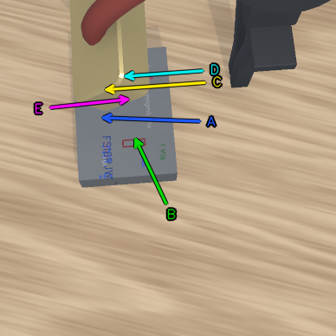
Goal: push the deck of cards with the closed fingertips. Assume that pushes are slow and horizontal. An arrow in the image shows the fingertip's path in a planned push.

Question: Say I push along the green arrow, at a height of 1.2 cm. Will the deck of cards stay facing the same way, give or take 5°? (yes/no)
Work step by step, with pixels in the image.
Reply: The push goes from (166, 203) to (135, 139).
In the image, it goes mostly up.
The center of mass is at (124, 116).
The push's line passes through the center of mass.
Pushing up, through the center of mass, slides it with almost no turn.
Answer: yes
